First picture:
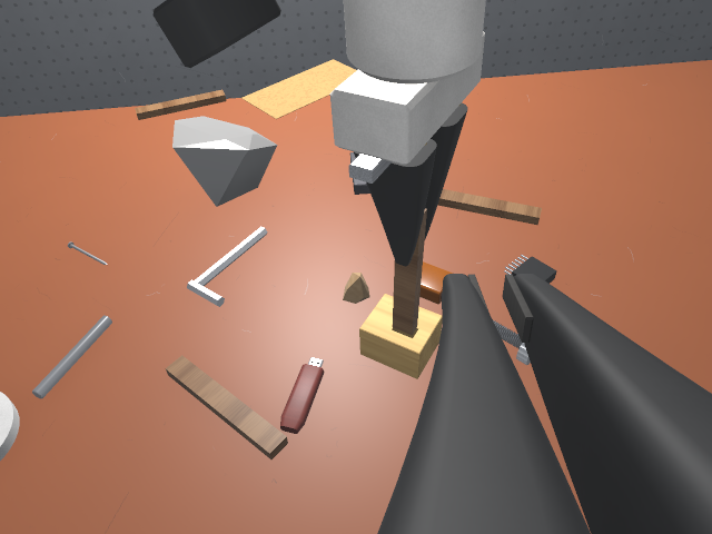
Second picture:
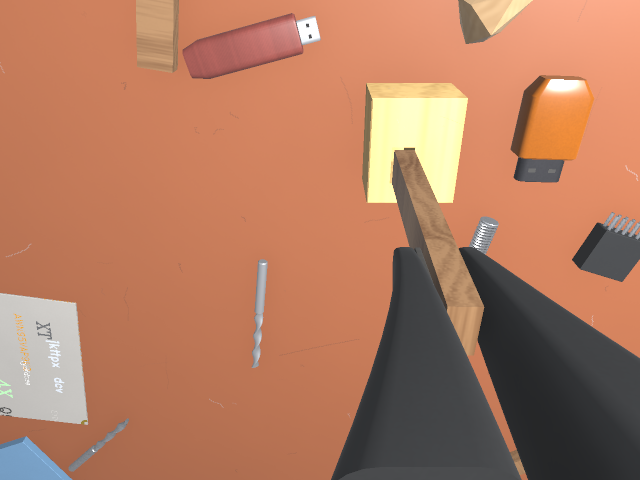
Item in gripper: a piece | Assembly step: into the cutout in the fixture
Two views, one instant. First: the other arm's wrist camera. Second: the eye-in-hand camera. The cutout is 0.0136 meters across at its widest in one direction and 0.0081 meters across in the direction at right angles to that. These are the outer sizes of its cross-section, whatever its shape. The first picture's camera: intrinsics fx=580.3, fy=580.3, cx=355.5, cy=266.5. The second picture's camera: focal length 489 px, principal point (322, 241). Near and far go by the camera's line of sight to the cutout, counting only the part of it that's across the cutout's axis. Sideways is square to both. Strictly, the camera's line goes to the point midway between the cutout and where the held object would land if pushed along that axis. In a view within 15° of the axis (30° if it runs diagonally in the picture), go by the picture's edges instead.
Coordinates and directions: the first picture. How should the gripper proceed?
It's lined up and straight, so push it straight in.
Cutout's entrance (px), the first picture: (405, 329)
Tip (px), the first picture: (404, 327)
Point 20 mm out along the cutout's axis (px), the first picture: (406, 306)
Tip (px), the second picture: (403, 167)
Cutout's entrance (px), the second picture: (402, 165)
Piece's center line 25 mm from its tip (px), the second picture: (413, 197)
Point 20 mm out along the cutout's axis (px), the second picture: (411, 187)
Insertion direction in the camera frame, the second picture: [0.00, -0.49, 0.87]
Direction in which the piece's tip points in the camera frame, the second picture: [0.01, -0.51, 0.86]
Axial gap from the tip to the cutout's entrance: 1.9 mm
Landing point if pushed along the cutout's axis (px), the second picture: (402, 165)
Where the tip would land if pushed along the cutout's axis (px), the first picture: (404, 329)
